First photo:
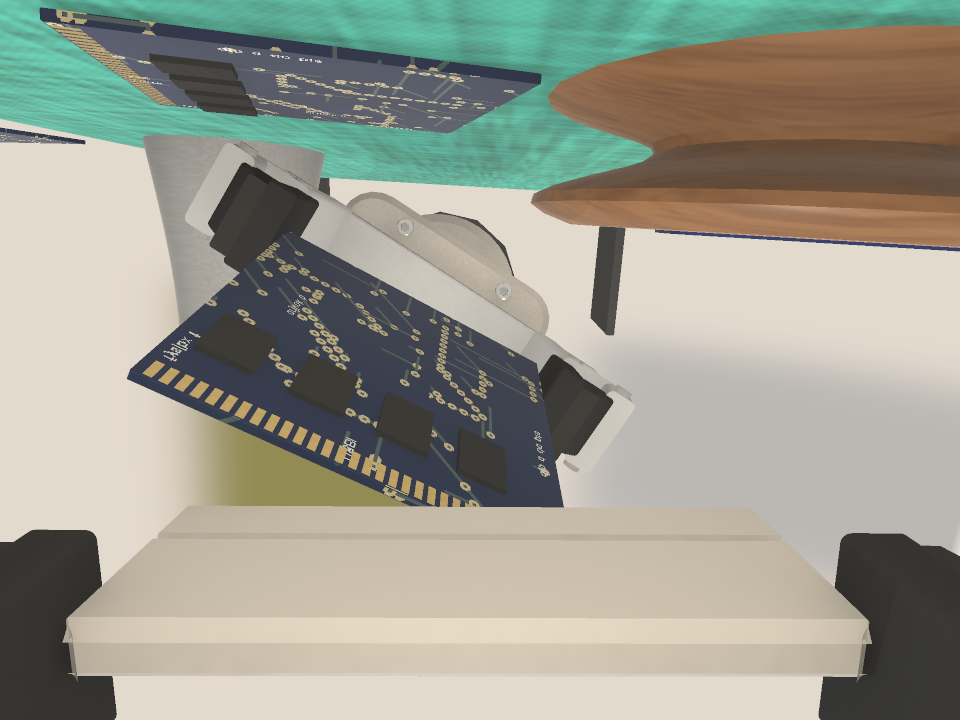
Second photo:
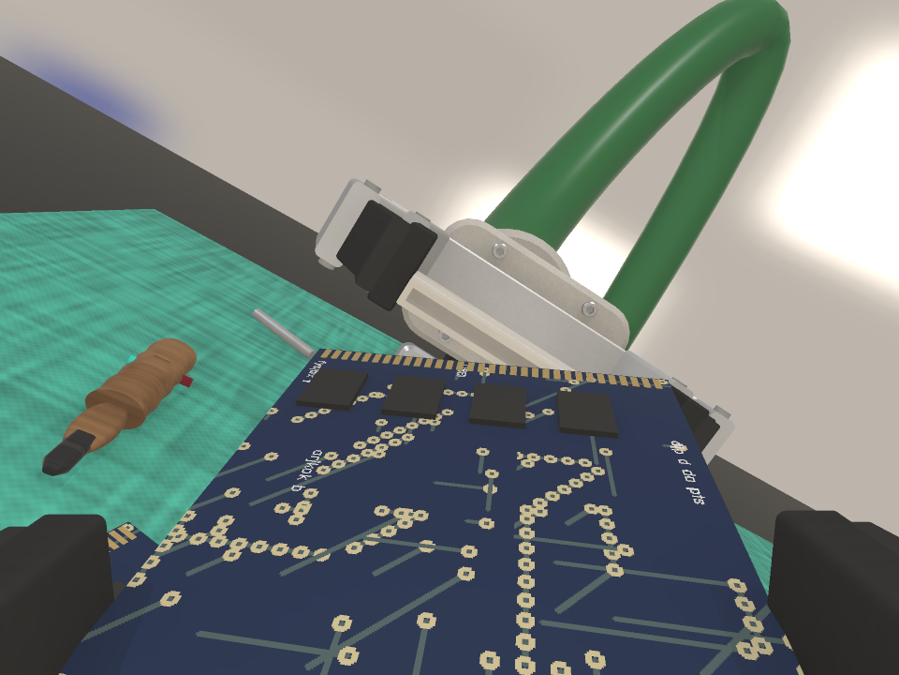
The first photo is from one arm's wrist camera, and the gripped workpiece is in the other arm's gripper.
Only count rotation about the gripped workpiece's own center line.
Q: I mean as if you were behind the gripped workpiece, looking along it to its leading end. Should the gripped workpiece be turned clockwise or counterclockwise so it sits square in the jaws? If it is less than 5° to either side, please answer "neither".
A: neither

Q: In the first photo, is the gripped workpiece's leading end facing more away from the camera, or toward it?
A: Toward
